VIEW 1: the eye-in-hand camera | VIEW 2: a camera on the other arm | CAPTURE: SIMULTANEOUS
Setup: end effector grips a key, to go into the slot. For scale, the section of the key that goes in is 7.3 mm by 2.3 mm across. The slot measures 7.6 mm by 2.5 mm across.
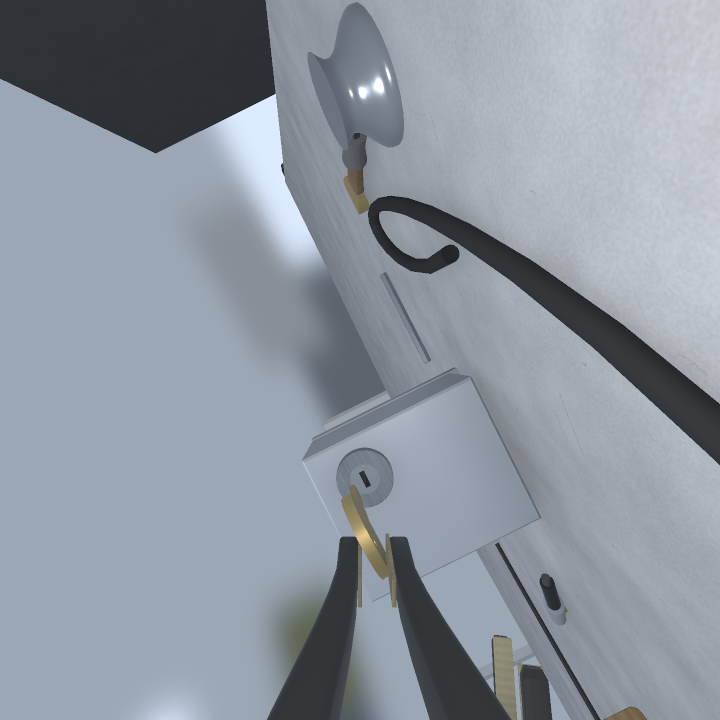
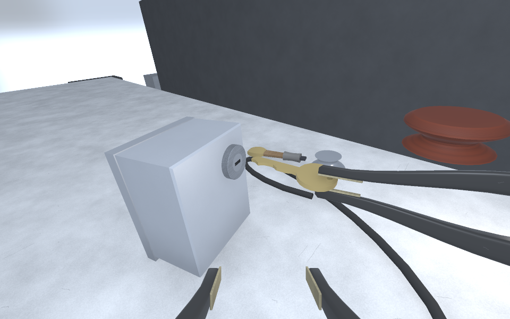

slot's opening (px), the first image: [364, 479]
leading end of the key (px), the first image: [355, 491]
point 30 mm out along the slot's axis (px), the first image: [365, 503]
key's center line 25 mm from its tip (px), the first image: [360, 511]
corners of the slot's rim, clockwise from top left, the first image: [358, 472], [363, 470], [371, 485], [366, 487]
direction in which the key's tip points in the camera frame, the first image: [-0.09, 0.04, 1.00]
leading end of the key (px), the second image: [252, 159]
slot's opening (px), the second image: [237, 162]
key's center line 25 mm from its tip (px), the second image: [285, 168]
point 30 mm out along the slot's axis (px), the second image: [275, 169]
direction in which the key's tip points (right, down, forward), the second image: [-0.89, -0.24, 0.38]
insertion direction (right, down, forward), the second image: [-0.89, -0.16, 0.43]
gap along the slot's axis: 12.1 mm
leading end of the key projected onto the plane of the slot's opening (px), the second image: [237, 156]
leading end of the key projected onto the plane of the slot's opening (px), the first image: [355, 482]

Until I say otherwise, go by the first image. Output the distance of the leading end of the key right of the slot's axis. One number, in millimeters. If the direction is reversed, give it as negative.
-4.2

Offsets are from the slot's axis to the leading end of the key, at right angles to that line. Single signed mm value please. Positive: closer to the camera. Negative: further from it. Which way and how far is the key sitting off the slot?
-1.5

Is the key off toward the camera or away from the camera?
away from the camera

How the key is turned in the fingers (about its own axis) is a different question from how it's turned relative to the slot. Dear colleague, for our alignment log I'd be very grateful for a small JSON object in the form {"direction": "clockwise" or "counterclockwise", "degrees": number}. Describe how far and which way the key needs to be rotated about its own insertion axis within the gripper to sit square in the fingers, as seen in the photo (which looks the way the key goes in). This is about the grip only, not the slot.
{"direction": "clockwise", "degrees": 29.7}

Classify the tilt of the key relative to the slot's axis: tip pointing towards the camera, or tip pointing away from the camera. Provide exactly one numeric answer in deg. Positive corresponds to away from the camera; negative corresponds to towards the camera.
2.6

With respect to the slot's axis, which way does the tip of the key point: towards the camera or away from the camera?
away

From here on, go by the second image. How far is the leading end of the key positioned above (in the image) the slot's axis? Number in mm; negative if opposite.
4.0

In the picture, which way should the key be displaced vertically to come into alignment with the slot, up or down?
Down

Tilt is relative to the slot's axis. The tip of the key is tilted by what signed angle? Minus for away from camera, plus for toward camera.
+3.0°

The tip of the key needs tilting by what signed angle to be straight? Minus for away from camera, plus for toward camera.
-3.0°
